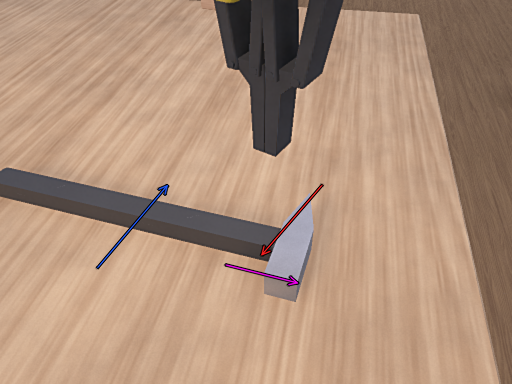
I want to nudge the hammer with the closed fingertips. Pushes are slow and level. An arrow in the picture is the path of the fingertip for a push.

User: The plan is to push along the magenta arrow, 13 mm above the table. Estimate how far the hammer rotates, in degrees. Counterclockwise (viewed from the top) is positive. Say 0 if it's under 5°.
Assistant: 28

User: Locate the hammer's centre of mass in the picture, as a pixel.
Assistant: (264, 243)
